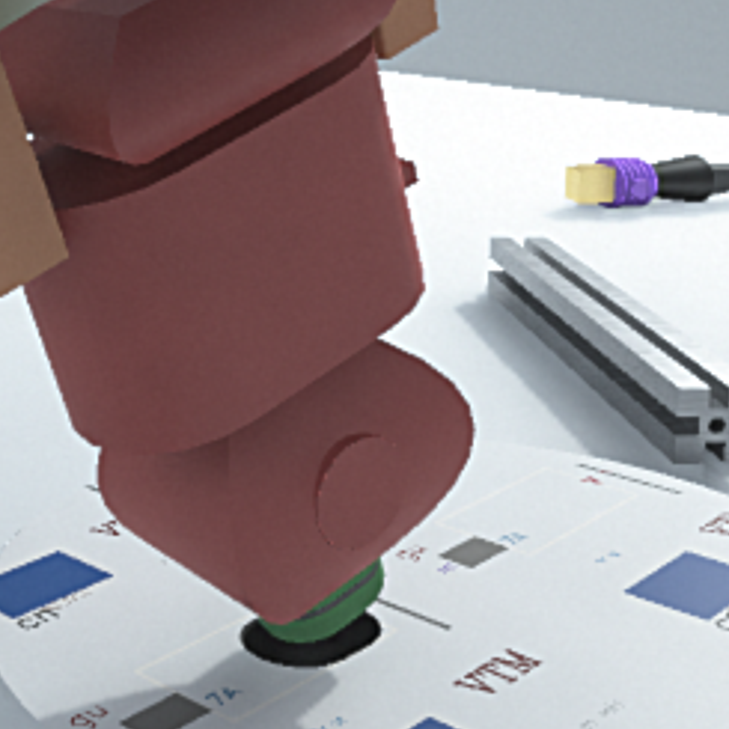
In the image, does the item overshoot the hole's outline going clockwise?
Yes.
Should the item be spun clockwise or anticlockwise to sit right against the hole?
anticlockwise
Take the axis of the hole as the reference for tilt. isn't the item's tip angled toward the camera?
no
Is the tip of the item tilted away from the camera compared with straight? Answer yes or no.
yes
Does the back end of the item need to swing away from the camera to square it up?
Yes
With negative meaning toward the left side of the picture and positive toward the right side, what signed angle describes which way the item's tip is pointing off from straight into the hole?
+14°
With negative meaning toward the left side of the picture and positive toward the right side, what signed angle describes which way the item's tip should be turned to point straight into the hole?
-14°
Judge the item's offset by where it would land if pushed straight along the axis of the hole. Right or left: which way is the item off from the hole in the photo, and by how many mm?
Right, 1.4 mm
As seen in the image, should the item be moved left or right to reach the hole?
Left
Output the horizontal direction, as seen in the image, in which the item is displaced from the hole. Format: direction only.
right
